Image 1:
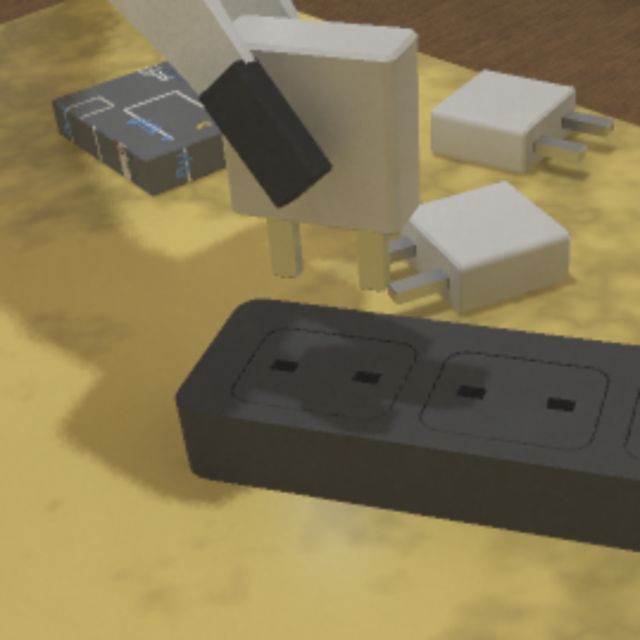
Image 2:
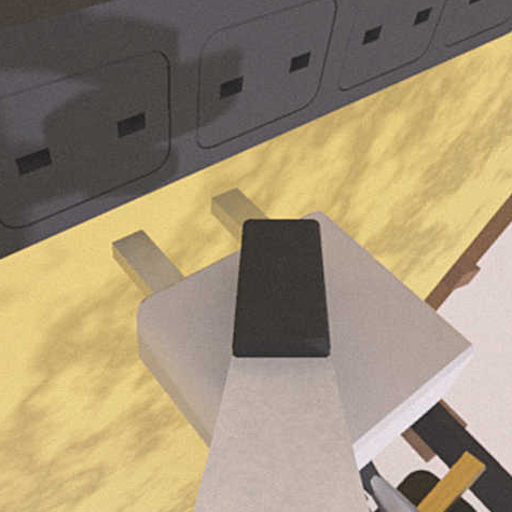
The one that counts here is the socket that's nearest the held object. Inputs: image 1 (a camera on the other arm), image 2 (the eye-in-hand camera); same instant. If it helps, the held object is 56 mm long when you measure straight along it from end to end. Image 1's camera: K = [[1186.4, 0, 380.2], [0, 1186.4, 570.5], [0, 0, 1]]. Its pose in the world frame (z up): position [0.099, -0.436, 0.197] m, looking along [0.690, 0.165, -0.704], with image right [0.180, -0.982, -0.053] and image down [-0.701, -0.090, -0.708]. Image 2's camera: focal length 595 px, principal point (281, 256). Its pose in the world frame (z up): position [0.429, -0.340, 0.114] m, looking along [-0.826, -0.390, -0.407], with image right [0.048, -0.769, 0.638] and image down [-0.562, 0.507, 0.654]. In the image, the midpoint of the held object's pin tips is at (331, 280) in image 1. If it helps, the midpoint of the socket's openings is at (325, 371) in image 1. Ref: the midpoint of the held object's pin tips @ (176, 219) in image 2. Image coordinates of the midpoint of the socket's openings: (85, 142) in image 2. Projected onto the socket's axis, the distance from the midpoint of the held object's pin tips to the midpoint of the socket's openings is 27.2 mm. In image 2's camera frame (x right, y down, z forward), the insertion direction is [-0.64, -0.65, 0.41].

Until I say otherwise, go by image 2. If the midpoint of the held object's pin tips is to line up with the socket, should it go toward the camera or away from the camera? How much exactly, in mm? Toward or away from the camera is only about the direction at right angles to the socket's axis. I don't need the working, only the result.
toward, 3 mm
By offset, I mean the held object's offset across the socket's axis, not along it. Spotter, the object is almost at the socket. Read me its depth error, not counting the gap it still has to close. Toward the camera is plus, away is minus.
-3 mm
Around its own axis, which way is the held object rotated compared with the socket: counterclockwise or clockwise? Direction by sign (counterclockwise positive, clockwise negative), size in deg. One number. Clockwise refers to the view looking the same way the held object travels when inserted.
-2.5
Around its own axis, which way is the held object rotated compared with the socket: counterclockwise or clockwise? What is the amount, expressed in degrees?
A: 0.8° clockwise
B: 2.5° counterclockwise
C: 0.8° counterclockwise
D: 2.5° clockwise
D
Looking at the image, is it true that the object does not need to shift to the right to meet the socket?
Yes
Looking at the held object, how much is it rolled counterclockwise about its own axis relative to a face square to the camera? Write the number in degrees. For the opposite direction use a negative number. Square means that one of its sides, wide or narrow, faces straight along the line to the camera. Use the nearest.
-29.9
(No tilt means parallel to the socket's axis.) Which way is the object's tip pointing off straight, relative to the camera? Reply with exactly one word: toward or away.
away
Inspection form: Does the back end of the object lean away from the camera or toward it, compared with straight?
The back end leans 1.8° toward the camera.
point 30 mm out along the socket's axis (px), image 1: (314, 266)
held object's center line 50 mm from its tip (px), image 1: (315, 63)
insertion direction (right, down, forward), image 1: [0.05, 0.71, 0.70]
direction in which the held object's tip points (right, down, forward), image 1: [0.04, 0.73, 0.68]
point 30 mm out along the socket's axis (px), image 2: (165, 235)
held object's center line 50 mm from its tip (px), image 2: (357, 410)
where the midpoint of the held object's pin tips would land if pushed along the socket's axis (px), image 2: (104, 138)
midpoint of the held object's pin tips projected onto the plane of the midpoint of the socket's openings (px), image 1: (340, 375)
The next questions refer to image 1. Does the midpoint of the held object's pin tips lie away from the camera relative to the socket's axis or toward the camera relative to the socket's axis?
toward
